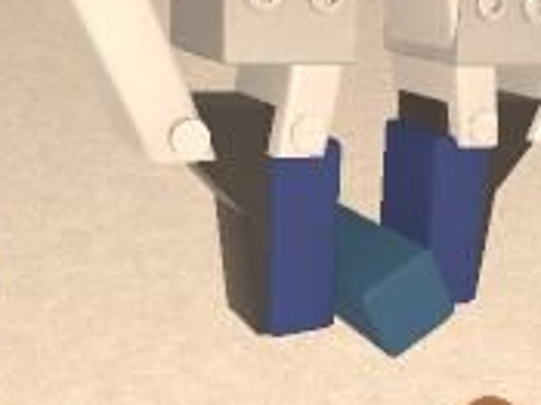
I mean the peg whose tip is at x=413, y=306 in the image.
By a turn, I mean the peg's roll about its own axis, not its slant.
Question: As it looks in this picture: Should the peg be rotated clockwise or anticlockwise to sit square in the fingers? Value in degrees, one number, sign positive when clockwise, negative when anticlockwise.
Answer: 27.6

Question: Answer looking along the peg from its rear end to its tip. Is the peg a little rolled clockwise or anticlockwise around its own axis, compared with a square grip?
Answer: clockwise

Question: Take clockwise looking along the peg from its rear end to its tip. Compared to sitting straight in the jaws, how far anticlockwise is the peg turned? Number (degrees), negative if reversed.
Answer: -27.6

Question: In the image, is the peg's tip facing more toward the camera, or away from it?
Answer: toward
